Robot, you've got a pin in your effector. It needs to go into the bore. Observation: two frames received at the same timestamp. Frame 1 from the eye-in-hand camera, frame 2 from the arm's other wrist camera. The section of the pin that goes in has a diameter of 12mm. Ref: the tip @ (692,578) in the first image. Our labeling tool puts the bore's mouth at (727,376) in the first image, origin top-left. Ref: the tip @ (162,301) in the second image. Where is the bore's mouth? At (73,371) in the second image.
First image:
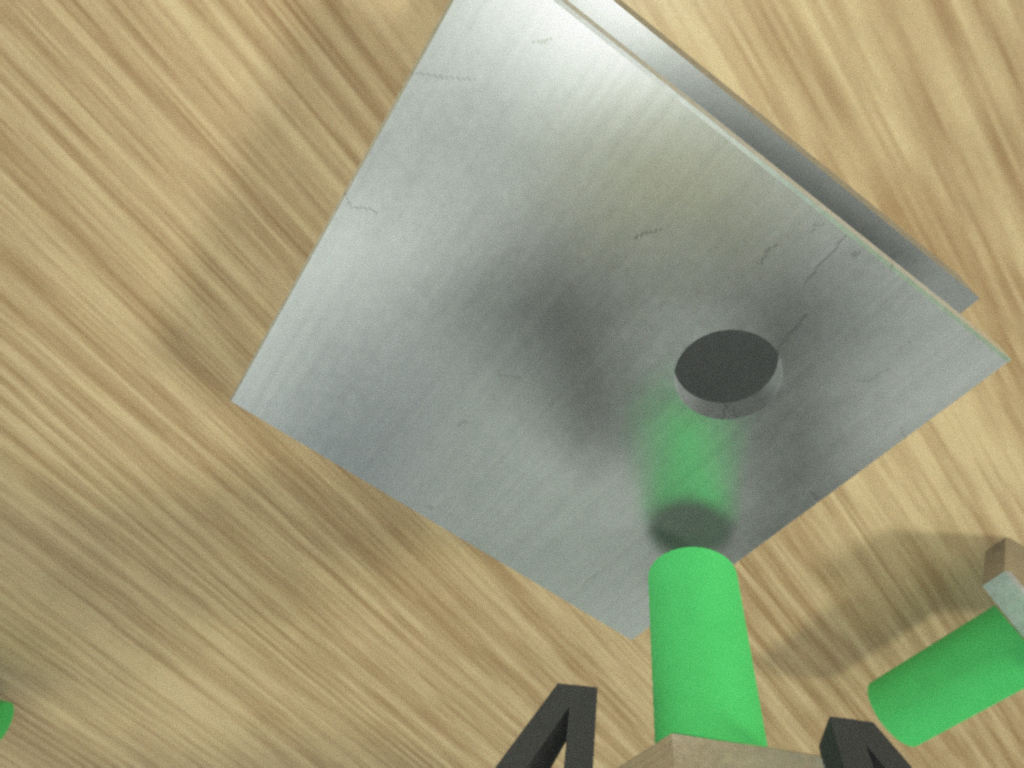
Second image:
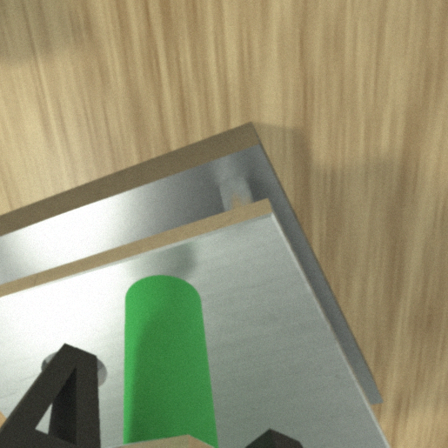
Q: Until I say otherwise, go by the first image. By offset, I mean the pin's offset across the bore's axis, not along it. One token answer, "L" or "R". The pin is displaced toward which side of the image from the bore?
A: L
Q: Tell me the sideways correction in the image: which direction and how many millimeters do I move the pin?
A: Right, 7 mm
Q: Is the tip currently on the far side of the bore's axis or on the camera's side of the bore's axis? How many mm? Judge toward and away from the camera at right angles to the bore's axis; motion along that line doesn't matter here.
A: far side, 29 mm
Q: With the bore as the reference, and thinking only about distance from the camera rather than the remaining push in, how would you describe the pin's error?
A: Further from the camera than the target
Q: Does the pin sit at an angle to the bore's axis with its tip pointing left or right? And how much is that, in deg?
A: left, 1.4°
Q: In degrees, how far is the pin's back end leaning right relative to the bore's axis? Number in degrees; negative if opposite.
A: 1.4
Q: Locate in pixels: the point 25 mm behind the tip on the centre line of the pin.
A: (711,752)
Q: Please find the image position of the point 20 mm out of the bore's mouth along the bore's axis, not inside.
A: (747,483)
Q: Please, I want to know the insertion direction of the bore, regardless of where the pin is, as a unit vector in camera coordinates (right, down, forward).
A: [0.15, -0.53, 0.83]
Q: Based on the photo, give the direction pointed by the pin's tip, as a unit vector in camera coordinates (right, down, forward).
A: [0.13, -0.53, 0.84]
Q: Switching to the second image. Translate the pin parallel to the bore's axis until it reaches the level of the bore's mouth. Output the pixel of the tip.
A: (160,279)
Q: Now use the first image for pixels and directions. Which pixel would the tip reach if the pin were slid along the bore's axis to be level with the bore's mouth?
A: (690,553)
